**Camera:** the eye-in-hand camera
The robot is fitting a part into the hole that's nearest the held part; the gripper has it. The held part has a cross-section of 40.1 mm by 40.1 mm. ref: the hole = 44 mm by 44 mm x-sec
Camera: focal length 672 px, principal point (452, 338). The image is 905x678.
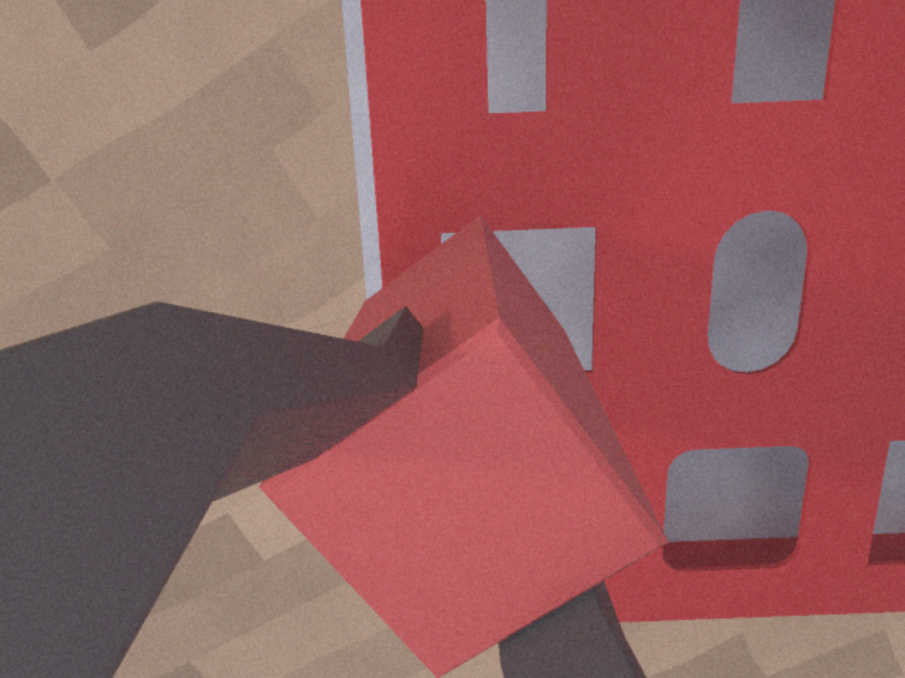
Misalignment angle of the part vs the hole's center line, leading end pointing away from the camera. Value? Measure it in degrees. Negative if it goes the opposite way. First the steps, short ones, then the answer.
If it were straight, the part would be seen about 16° from end-on
It's seen about 15° from end-on
Its tail end leans 16 - 15 = 1° towards the camera, so its leading end points away from the camera
So: 1
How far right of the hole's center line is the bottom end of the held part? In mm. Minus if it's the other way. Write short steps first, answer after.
Leading end at (464, 314), hole at (519, 305)
Gap along the axis ≈ 6.3 mm
Pushed straight in, it lands at (464, 307)
Its miss has a component of 54.2 px left
Scale that way ≈ 3.44 px/mm
Offset = 54.2 / 3.44 = 15.8 mm
So: -15.8
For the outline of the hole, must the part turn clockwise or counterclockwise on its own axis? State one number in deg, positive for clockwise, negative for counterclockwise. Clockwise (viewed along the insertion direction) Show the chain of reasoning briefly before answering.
Across its leading end, its midline runs from (412, 351) to (519, 275)
Matched to the hole, that would run from (398, 316) to (531, 311)
So it's rolled about 35° counterclockwise
So: 35
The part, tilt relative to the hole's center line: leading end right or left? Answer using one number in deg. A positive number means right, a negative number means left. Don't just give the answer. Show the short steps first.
Leading end at (464, 314)
50 mm back along its center line: (465, 376)
If it were straight, that would be at (470, 380)
The difference has a component of 4.6 px left
At about 4.71 px/mm, that's 4.6 / 4.71 = 1.0 mm
Its tail end leans asin(1.0 / 50) = 1° that way, so its leading end points right
So: 1
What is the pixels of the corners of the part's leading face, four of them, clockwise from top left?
(371, 300), (479, 220), (557, 327), (451, 400)
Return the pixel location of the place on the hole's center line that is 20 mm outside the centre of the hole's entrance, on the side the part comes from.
(527, 326)
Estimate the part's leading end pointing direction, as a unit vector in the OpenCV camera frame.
[0.02, -0.30, 0.95]
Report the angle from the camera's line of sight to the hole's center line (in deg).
17 degrees
